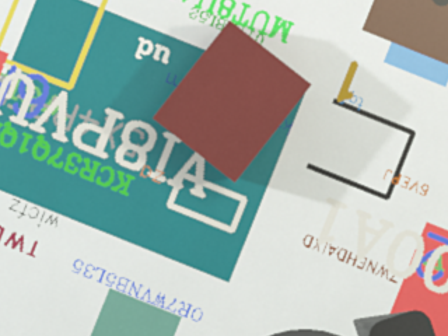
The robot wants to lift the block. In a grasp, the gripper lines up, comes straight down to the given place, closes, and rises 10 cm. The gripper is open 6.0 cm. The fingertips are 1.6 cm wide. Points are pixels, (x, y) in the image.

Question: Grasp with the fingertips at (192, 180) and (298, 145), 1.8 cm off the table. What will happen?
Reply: It slips out as the fingers close.
